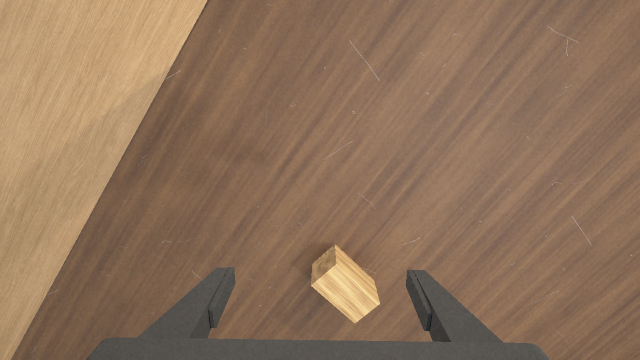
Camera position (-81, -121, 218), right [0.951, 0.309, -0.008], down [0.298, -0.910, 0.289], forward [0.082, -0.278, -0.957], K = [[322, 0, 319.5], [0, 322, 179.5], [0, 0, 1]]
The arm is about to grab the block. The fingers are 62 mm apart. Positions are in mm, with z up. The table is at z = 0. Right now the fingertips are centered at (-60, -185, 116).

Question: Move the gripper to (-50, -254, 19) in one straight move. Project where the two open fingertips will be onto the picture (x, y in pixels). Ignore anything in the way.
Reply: (261, 280) and (348, 281)

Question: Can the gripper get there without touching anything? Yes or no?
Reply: No

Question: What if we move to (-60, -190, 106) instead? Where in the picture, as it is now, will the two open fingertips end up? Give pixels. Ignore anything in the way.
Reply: (238, 271) and (394, 273)

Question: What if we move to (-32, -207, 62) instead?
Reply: (302, 265) and (414, 267)

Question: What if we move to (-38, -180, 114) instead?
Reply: (299, 277) and (467, 279)

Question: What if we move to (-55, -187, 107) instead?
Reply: (254, 270) and (411, 272)

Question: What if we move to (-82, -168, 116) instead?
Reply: (186, 218) and (366, 220)

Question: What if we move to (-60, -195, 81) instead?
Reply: (249, 250) and (379, 252)

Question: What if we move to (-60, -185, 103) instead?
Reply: (243, 256) and (397, 258)
